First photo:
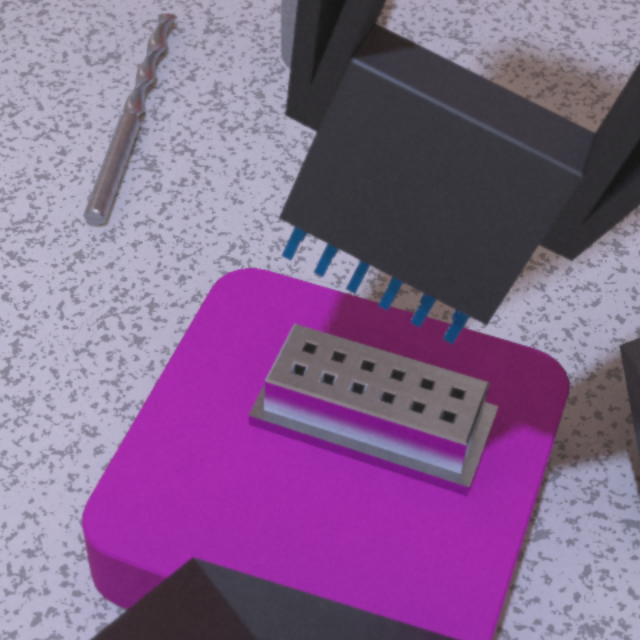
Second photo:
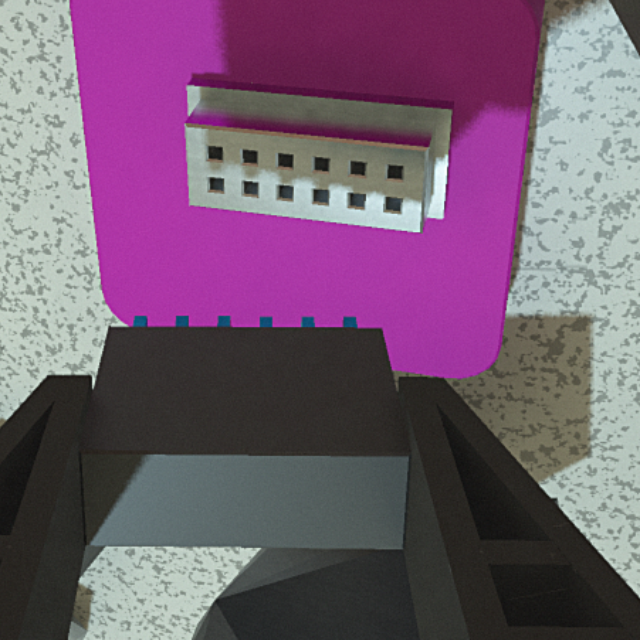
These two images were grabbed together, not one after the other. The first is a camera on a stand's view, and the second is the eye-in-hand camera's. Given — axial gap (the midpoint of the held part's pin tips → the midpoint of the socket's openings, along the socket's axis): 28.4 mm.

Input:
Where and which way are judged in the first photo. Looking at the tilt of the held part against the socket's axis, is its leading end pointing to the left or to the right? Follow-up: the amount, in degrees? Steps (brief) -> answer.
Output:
Leading end at (373, 287)
30 mm back along its center line: (463, 119)
If it were straight, that would be at (392, 120)
The difference has a component of 70.8 px to the right
At about 8.11 px/mm, that's 70.8 / 8.11 = 8.7 mm
Its back end leans asin(8.7 / 30) = 17° that way, so its leading end points to the left
So: left, 17°
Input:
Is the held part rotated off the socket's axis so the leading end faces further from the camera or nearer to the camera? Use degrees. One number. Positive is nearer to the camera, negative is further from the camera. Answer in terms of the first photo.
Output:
7
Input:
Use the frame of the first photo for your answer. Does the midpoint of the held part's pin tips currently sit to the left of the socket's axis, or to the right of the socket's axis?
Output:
left
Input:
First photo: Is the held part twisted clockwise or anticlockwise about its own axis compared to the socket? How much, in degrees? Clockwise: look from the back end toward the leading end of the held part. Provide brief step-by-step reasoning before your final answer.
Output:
Across its leading end, its midline runs from (289, 243) to (458, 331)
Matched to the socket, that would run from (288, 243) to (458, 330)
So it's rolled about 0°
So: 0°
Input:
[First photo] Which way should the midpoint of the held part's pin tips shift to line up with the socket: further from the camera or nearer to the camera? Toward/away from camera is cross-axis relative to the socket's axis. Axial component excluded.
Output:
further
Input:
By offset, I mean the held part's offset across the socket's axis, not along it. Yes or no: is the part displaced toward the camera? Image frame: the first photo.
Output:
Yes
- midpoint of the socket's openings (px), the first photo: (377, 380)
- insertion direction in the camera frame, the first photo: [0.01, 0.64, 0.77]
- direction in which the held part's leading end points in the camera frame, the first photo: [-0.29, 0.66, 0.69]
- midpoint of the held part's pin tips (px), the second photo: (244, 340)
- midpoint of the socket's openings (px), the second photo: (302, 179)
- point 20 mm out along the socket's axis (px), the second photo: (267, 257)
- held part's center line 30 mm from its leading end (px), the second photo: (244, 480)
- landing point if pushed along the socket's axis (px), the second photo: (296, 220)
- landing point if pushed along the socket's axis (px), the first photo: (358, 409)
